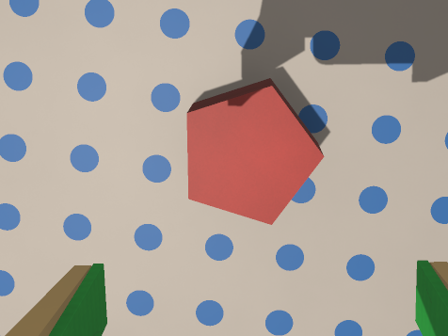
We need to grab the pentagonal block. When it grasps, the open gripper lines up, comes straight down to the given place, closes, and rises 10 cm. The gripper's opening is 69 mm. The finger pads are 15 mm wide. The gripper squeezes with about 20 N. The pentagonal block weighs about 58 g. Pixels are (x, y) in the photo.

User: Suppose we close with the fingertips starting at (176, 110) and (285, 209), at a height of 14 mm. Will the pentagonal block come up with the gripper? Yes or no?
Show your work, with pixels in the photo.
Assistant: Way in: clear.
The fingers overlap it by 11 mm from their tips.
Width at the pads: 61 mm
Once gripped, the pads press on it head-on.
Weight: about 58 g
Center of mass: (248, 149), 9 mm horizontally from the middle of where it's gripped
The pads can hold that.
Answer: Yes
